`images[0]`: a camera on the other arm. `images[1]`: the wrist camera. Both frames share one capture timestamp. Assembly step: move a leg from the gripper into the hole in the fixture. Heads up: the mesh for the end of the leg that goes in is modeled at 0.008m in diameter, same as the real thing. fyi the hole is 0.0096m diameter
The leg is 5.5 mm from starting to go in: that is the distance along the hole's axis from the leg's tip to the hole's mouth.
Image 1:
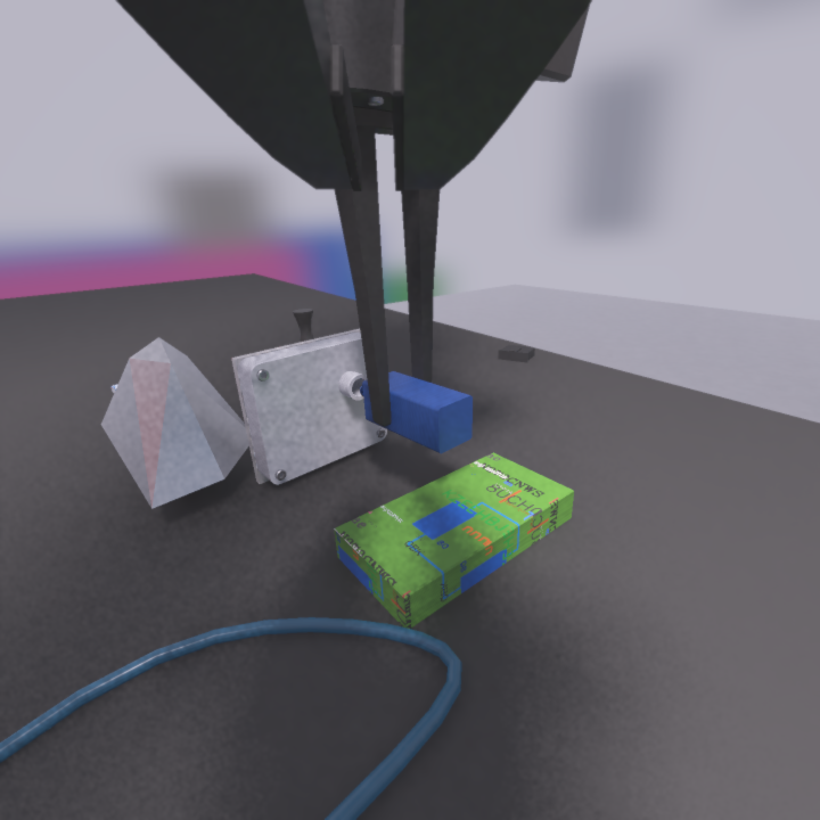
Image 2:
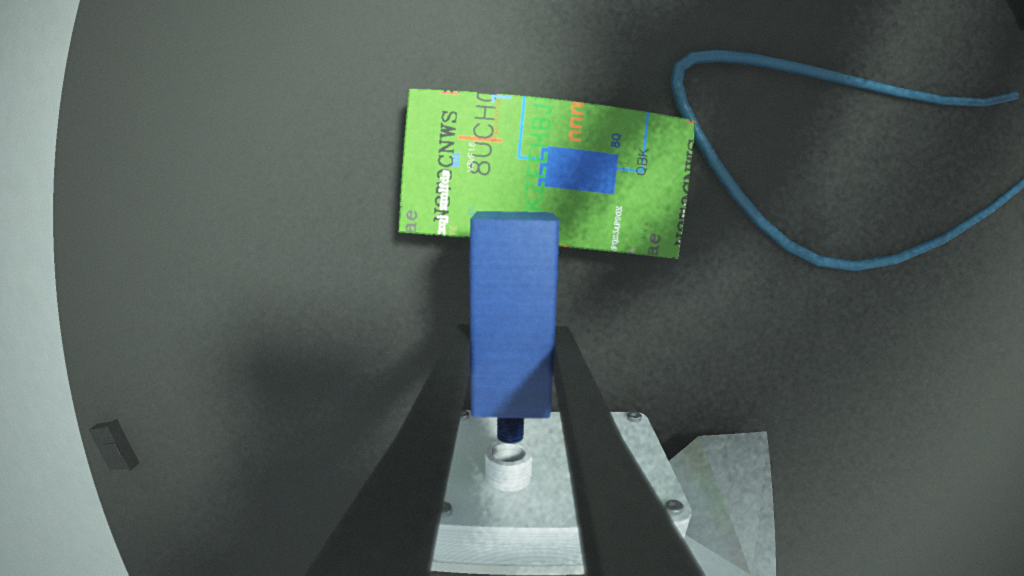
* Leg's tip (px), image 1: (365, 389)
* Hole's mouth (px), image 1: (359, 387)
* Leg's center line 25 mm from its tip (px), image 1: (396, 401)
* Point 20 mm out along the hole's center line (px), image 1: (383, 396)
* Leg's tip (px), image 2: (510, 437)
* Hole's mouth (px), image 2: (508, 452)
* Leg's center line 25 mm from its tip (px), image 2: (511, 359)
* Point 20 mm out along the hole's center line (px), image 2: (510, 393)
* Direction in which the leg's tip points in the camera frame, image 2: [-0.02, 0.97, 0.25]
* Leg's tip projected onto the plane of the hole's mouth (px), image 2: (509, 452)
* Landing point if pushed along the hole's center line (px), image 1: (359, 387)
